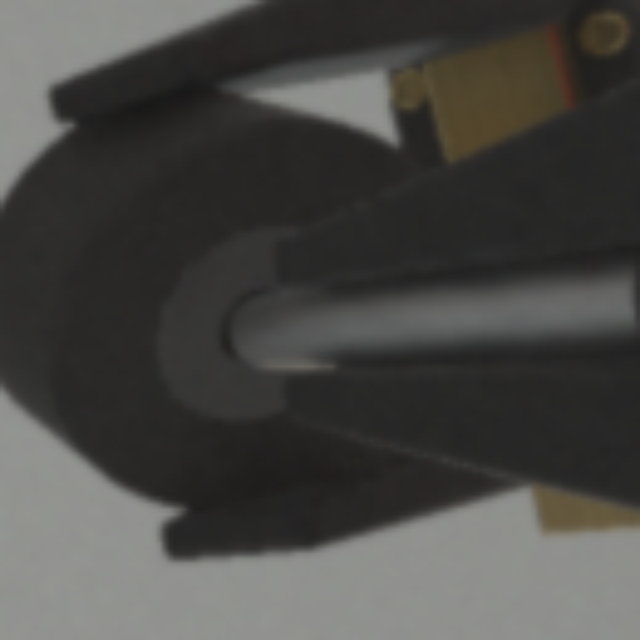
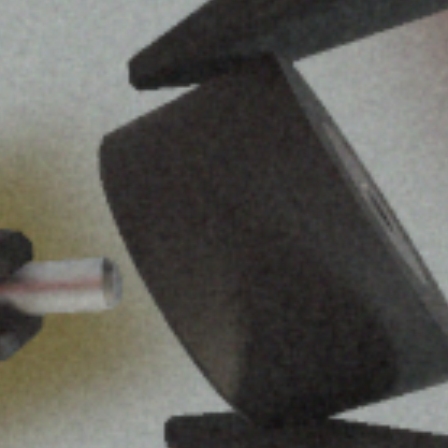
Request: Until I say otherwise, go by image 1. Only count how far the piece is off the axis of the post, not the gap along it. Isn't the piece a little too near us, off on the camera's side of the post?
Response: No

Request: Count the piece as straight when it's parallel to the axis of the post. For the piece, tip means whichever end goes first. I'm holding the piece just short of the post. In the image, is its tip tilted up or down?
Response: Down

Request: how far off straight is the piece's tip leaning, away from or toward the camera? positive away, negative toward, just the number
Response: +3°
